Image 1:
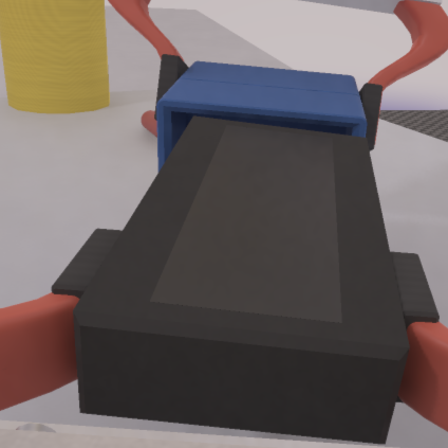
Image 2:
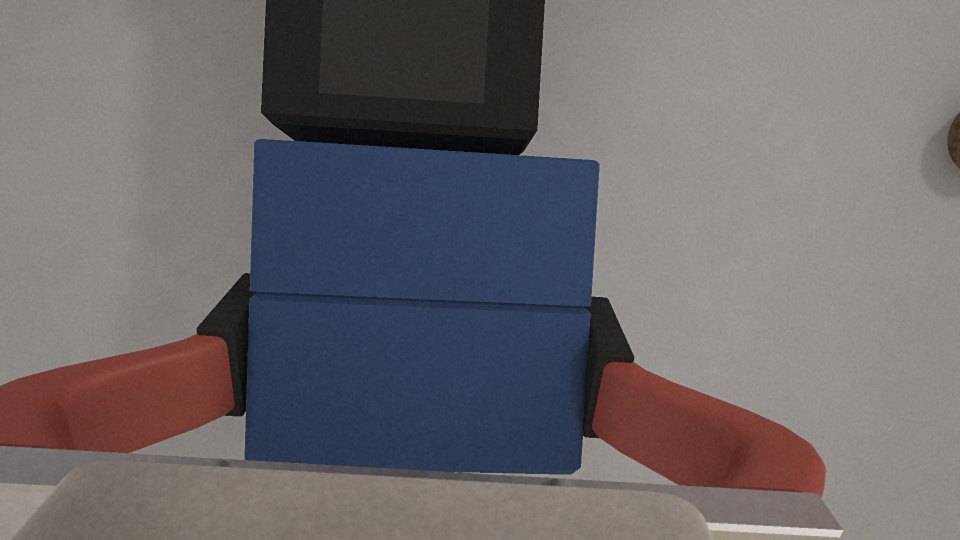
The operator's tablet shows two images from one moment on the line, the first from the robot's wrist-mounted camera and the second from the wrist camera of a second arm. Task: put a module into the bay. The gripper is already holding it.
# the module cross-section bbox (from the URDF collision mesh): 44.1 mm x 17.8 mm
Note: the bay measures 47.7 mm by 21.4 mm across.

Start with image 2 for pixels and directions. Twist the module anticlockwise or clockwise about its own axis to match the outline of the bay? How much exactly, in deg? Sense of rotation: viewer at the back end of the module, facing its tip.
anticlockwise, 2 degrees
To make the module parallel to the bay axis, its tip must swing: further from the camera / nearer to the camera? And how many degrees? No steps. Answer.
further, 1 degree
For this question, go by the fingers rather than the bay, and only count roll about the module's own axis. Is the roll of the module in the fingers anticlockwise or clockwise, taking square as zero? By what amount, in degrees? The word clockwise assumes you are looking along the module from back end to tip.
clockwise, 2 degrees
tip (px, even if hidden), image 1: [277, 157]
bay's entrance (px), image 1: [259, 160]
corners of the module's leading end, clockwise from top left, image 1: [199, 119], [360, 140], [351, 193], [197, 175]
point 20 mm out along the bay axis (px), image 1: [252, 188]
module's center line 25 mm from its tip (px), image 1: [270, 197]
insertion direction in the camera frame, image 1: [0.01, -0.44, 0.90]
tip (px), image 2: [404, 141]
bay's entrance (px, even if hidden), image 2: [431, 162]
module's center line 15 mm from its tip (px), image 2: [409, 55]
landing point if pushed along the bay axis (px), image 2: [403, 158]
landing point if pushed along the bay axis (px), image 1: [278, 154]
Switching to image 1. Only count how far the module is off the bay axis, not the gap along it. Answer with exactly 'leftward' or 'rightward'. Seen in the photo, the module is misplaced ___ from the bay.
rightward
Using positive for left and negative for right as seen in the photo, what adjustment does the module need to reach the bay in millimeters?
+4 mm
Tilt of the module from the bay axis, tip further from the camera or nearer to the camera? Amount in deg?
nearer, 1 degree
